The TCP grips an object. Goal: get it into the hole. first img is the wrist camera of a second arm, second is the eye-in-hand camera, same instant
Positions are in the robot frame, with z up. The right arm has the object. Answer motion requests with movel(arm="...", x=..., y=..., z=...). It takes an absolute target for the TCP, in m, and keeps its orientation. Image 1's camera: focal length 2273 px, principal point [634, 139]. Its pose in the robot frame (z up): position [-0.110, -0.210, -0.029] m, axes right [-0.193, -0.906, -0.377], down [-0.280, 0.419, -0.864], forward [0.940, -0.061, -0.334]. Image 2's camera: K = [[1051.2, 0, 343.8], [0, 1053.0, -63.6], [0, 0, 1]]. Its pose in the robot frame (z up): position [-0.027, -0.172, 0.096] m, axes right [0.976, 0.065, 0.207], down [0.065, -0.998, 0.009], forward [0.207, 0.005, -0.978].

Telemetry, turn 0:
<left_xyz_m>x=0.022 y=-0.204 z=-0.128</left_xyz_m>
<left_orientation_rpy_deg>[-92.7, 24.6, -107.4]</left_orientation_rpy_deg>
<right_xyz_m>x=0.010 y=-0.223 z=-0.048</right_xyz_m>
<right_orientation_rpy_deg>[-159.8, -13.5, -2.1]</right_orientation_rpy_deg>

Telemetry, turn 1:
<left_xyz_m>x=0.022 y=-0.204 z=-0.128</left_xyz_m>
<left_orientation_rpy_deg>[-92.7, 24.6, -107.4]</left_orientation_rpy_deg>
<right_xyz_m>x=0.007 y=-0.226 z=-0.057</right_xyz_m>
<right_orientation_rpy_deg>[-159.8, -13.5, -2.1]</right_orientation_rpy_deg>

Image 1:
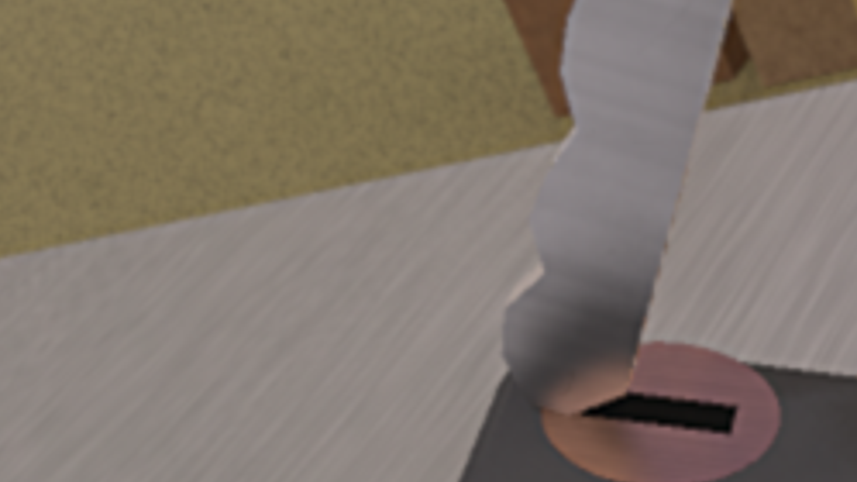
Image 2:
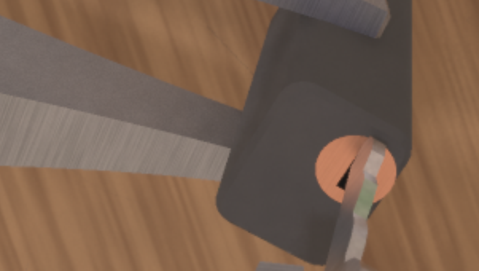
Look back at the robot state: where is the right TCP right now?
x=0.007 y=-0.226 z=-0.057
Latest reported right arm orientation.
[-159.8, -13.5, -2.1]
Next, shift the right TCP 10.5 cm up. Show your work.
Now at x=0.007 y=-0.226 z=-0.057
Move by x=0.000 y=0.000 z=0.105
x: 0.007 + 0.000 = 0.007
y: -0.226 + 0.000 = -0.226
z: -0.057 + 0.105 = 0.048
So: movel(arm="right", x=0.007, y=-0.226, z=0.048)
